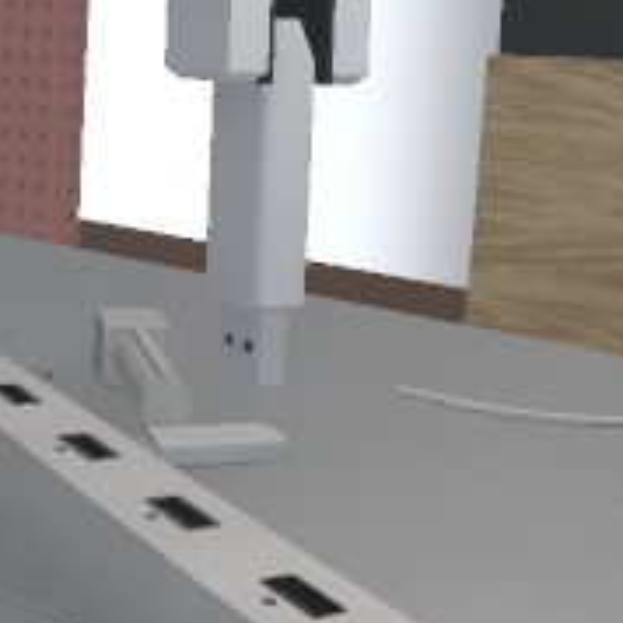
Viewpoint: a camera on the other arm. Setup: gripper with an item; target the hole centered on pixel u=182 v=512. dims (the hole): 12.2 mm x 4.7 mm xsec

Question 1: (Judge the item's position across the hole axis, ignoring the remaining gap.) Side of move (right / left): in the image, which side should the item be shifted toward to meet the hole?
Left
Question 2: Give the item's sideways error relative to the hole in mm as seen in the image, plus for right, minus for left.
+9 mm
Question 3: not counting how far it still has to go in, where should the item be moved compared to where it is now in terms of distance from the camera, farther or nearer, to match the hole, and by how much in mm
nearer, 8 mm
